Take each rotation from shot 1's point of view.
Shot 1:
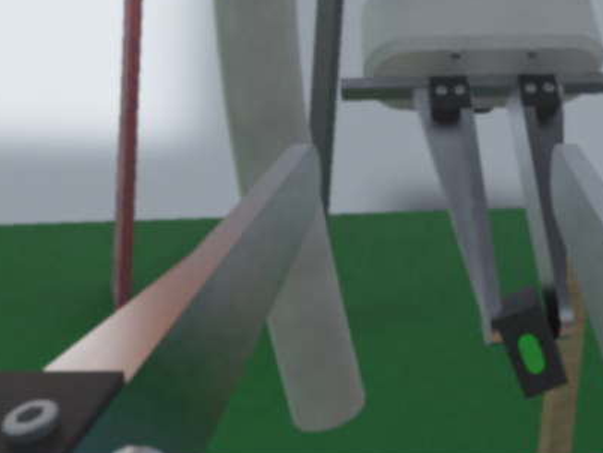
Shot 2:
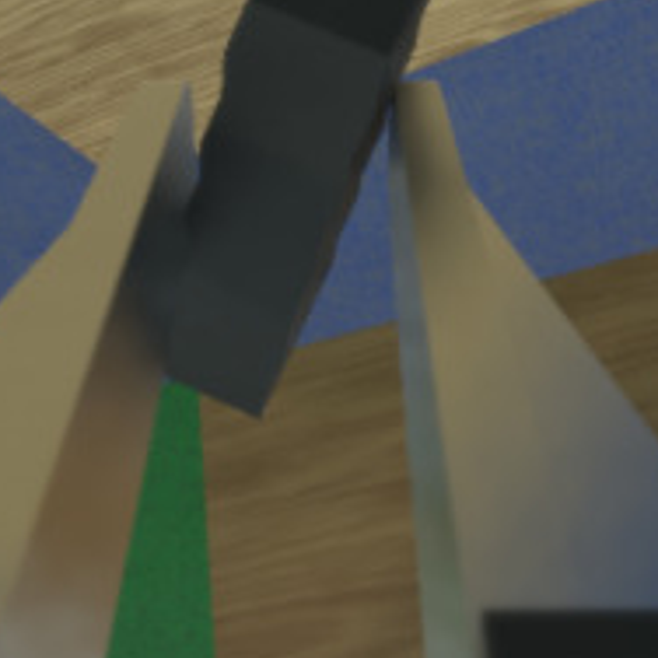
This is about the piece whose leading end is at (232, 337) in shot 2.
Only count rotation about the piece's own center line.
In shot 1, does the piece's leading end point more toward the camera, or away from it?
toward
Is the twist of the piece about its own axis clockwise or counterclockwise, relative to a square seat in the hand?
counterclockwise
